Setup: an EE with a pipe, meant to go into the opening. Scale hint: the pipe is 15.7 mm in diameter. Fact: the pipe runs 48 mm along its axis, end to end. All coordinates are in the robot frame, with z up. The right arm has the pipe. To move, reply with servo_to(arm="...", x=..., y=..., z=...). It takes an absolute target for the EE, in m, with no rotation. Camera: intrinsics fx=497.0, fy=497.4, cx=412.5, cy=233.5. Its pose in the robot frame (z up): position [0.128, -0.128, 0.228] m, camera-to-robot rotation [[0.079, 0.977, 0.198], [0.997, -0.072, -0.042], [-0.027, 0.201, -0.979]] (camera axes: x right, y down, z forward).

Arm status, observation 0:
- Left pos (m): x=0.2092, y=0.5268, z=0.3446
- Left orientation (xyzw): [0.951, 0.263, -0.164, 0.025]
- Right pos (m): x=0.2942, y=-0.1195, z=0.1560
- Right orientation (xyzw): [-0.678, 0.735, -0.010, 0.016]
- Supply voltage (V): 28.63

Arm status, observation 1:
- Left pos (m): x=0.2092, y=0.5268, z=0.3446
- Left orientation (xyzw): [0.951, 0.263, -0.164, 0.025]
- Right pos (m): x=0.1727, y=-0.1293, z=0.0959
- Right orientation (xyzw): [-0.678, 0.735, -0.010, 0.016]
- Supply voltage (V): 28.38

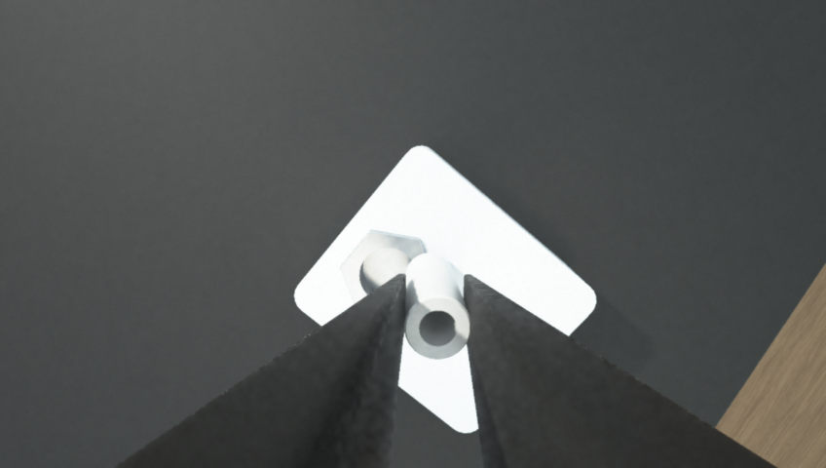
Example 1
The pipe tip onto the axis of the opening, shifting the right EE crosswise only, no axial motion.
servo_to(arm="right", x=0.1719, y=-0.1430, z=0.0959)
